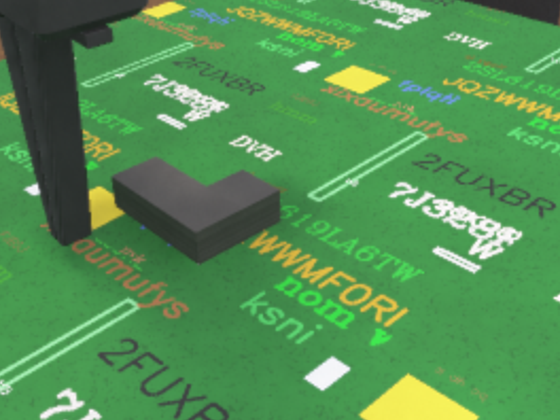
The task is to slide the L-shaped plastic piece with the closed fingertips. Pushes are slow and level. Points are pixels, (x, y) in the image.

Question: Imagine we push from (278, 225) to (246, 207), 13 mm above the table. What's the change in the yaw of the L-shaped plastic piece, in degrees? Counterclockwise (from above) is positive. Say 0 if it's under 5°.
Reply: 7
